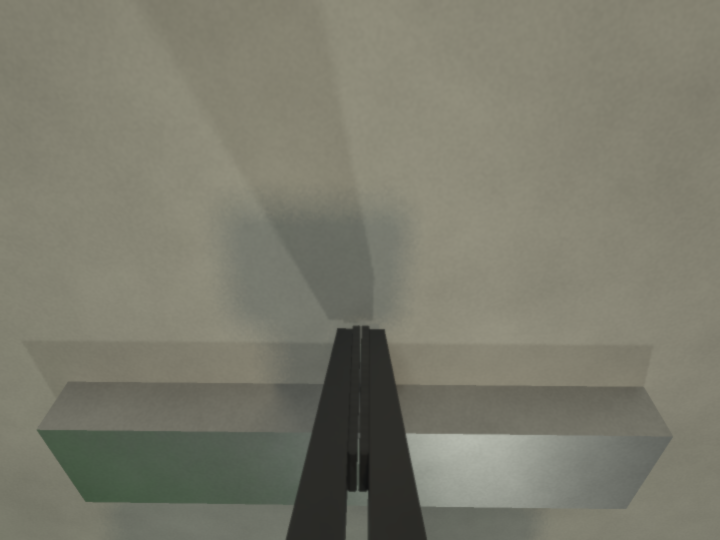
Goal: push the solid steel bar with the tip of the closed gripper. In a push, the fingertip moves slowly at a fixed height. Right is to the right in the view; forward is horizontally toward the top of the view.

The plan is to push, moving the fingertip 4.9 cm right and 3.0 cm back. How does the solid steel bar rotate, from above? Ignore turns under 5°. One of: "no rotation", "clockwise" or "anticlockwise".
clockwise

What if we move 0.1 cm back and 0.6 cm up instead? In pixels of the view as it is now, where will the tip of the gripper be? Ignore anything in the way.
[360, 367]
